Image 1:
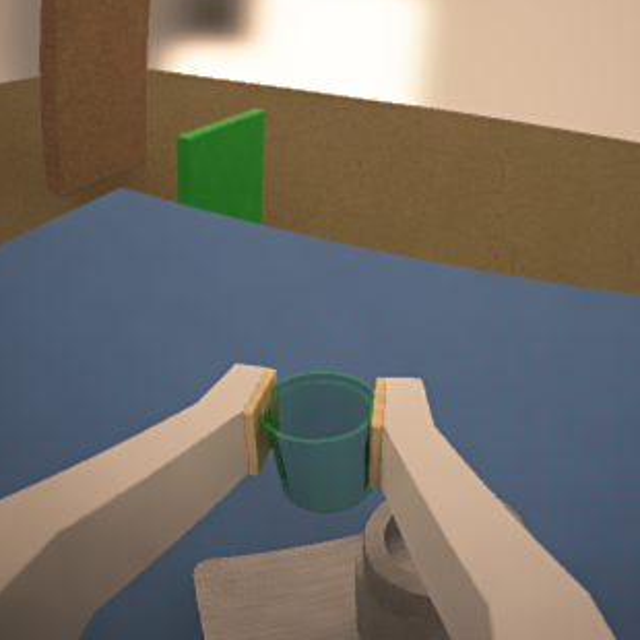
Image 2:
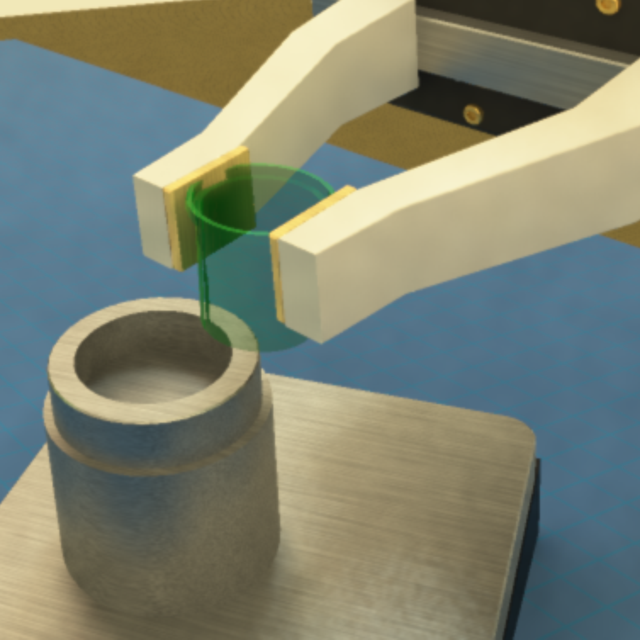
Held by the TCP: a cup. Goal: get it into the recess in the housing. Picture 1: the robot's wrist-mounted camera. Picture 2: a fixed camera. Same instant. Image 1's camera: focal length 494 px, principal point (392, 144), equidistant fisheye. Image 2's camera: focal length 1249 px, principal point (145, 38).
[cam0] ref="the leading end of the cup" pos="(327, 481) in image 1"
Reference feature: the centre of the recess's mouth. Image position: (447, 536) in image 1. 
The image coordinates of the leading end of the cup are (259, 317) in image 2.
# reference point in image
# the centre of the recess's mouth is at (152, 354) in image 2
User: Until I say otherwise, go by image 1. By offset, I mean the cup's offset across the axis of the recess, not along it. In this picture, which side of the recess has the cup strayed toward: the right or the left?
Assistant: It has strayed toward the left.
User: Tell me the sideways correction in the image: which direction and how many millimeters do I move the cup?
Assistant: Right, 31.0 mm
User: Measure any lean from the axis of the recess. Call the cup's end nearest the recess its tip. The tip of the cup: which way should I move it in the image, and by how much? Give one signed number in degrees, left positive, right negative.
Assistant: 3°
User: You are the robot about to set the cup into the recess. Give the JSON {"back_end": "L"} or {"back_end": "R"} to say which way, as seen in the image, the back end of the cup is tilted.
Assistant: {"back_end": "L"}
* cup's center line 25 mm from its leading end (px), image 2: (261, 199)
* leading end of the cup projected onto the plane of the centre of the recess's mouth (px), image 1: (330, 535)
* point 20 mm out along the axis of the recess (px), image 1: (454, 487)
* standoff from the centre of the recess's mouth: 21.6 mm
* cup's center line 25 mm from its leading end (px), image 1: (317, 405)
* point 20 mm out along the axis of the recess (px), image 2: (144, 271)
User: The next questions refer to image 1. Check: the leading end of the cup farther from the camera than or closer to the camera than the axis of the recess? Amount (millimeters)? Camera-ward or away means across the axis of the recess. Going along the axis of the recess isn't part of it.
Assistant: closer, 1.7 mm
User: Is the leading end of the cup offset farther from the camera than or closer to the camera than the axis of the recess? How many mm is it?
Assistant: closer, 1.7 mm
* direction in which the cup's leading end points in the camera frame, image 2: [0.02, 0.93, 0.36]
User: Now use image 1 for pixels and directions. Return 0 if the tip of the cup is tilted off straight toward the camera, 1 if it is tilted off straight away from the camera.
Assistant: 1
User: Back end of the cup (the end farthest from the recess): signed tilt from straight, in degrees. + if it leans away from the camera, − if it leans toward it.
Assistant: -3°
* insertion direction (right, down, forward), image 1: [-0.03, 1.00, 0.07]
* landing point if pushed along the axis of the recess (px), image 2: (265, 412)
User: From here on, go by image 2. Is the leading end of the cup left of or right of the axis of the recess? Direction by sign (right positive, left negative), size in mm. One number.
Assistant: 21.7
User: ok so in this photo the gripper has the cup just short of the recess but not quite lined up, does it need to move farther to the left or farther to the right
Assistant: farther to the left
